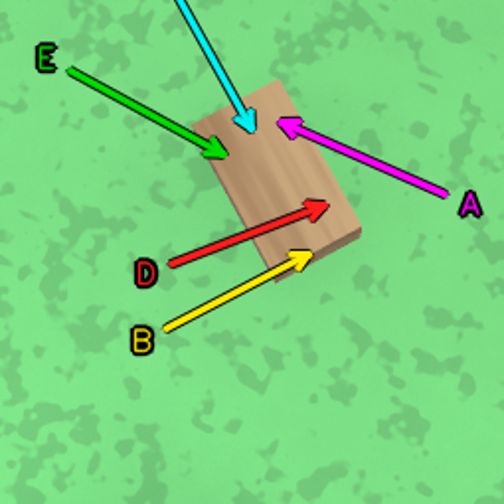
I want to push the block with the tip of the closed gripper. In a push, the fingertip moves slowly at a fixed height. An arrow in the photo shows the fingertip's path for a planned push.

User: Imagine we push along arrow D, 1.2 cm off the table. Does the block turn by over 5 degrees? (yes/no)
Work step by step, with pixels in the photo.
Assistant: The push goes from [171, 264] to [324, 205].
In the photo, it goes mostly right.
The center of mass is at [277, 181].
The push's line passes below the center of mass.
Pushing right, below the center of mass, turns it counterclockwise.
Answer: yes
